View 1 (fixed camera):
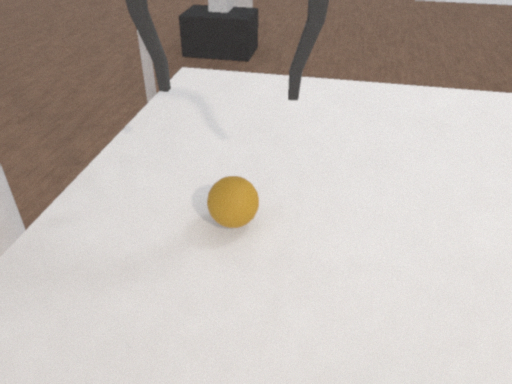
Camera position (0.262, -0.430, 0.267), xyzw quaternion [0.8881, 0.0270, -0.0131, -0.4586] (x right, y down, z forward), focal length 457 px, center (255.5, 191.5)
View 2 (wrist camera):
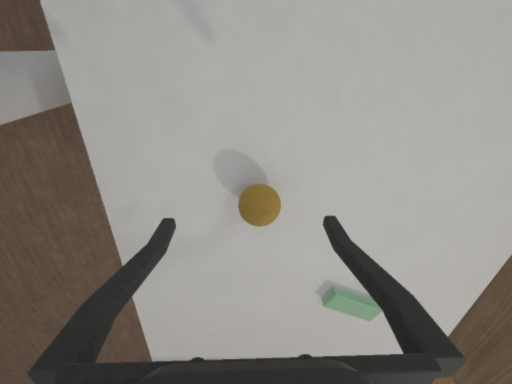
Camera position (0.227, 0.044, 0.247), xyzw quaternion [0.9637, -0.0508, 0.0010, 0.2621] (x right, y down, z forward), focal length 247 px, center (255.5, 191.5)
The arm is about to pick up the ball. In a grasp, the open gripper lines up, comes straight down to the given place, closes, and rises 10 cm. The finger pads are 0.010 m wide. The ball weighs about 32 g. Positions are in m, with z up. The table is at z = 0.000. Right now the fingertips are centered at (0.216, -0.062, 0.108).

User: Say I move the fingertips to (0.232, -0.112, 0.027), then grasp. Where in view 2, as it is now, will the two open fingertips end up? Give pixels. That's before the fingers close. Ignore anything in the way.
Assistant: (220, 213) and (316, 211)

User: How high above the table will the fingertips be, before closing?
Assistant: 0.027 m

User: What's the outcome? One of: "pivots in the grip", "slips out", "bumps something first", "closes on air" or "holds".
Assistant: holds

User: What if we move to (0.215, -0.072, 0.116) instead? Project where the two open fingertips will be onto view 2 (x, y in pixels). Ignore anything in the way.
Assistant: (175, 242) and (324, 240)

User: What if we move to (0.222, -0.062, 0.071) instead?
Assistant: (194, 195) and (319, 194)

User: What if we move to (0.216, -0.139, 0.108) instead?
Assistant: (199, 295) and (319, 292)

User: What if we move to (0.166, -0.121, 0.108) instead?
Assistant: (134, 285) and (260, 283)
